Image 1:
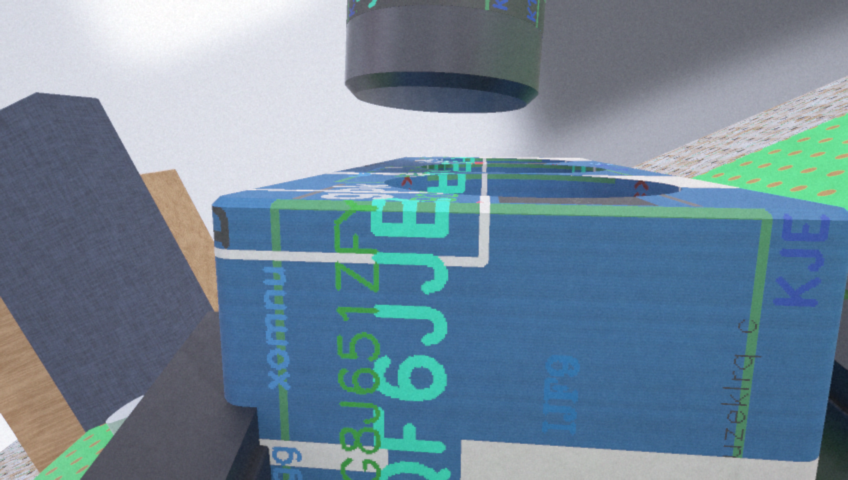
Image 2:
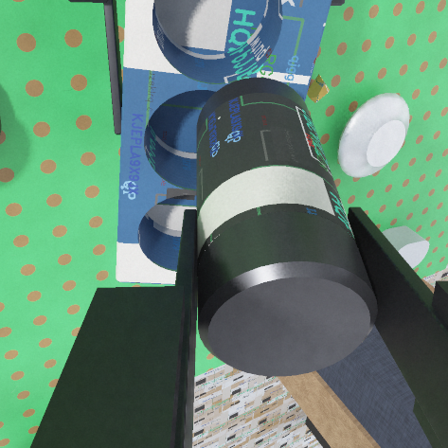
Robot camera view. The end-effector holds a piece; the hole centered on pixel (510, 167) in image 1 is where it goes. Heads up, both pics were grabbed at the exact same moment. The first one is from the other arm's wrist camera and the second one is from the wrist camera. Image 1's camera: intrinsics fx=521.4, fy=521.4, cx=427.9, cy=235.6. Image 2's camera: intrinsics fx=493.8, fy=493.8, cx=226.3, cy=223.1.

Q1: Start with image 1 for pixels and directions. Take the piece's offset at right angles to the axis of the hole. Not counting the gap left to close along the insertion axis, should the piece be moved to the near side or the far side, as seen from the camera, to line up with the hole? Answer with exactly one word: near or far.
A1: far
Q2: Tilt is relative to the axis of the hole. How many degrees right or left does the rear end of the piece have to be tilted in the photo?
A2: 2° left.
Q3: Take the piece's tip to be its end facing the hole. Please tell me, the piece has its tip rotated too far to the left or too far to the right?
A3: Too far to the left.
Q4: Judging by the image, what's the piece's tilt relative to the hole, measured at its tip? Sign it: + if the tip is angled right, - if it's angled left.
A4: -2°
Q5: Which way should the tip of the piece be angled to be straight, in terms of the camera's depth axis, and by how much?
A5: Away from the camera, 4°
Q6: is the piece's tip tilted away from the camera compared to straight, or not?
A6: no
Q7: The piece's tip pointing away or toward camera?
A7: toward
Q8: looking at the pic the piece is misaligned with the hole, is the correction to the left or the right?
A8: to the right
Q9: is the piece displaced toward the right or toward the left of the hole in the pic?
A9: toward the left
